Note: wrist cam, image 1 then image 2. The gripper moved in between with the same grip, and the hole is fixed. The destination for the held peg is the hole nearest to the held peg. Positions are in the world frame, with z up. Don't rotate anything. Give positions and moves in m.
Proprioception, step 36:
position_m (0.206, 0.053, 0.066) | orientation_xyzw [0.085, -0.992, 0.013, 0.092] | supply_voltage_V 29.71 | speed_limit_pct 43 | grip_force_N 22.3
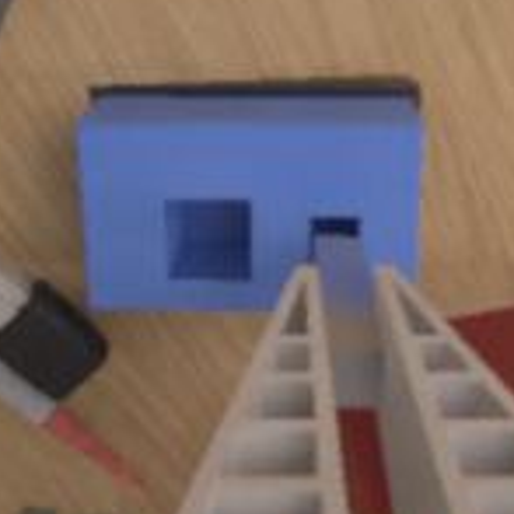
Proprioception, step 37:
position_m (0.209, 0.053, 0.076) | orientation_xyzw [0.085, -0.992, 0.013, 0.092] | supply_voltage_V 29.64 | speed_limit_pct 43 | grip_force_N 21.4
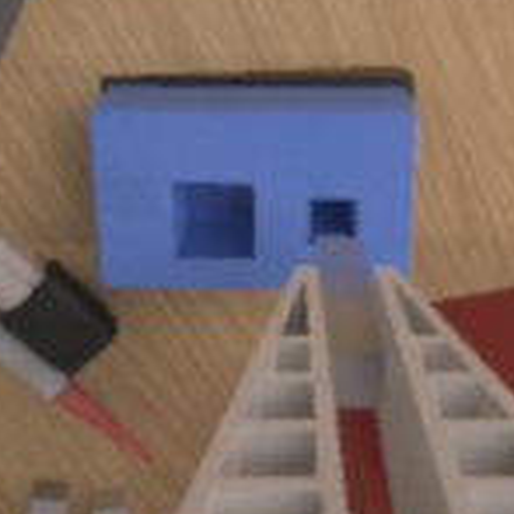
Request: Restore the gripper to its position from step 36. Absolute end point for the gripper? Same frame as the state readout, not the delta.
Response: (0.206, 0.053, 0.066)

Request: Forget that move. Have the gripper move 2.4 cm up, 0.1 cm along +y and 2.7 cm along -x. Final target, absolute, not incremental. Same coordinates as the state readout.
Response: (0.182, 0.054, 0.100)

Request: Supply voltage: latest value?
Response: 29.64 V
